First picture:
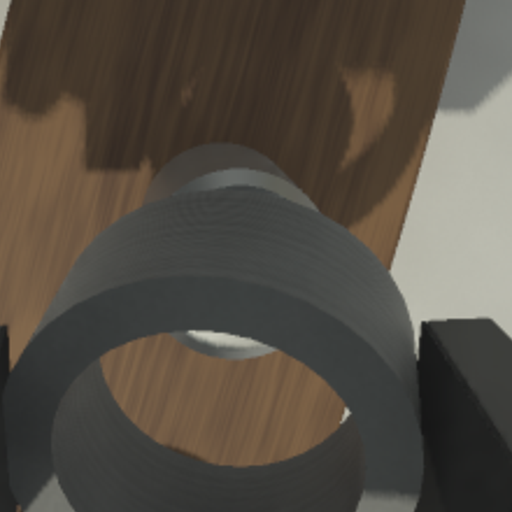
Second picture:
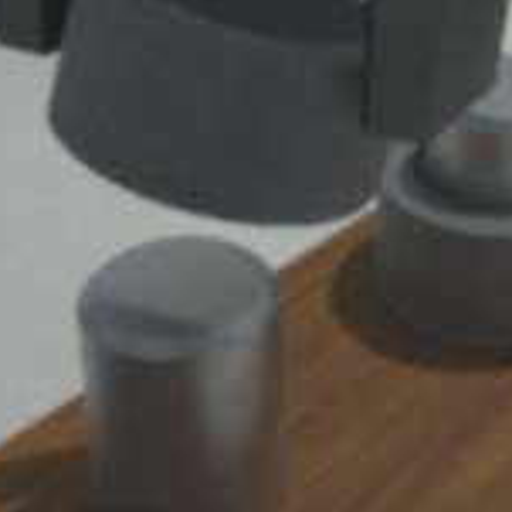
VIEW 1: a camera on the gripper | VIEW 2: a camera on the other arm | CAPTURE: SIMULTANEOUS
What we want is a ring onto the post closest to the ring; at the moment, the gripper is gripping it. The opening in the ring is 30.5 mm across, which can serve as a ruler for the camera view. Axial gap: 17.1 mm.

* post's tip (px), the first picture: [238, 269]
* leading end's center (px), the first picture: [230, 358]
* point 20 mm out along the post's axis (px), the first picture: [255, 311]
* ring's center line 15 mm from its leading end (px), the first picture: [213, 435]
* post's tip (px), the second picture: [178, 283]
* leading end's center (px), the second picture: [215, 144]
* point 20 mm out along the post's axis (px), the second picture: [169, 143]
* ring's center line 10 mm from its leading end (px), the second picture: [235, 70]
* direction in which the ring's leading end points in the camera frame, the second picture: [-0.28, 0.92, 0.28]
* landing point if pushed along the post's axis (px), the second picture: [221, 261]
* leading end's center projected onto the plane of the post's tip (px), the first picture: [220, 317]
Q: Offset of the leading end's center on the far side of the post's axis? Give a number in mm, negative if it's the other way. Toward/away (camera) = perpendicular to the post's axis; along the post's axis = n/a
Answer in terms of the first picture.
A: 5
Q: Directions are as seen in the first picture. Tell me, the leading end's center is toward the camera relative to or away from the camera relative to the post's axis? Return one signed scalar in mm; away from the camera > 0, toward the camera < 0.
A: 5
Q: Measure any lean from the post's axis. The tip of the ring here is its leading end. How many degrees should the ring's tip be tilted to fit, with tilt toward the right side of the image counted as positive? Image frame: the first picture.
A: -15°
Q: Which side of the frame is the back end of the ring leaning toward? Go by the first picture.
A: Left
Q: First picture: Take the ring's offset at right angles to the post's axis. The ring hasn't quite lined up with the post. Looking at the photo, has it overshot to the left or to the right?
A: It has overshot to the left.
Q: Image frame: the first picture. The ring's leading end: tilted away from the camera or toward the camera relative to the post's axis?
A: toward
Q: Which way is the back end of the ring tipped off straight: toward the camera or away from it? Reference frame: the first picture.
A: The back end is tipped away from the camera.
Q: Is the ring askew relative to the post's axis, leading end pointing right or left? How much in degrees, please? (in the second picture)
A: 17° left
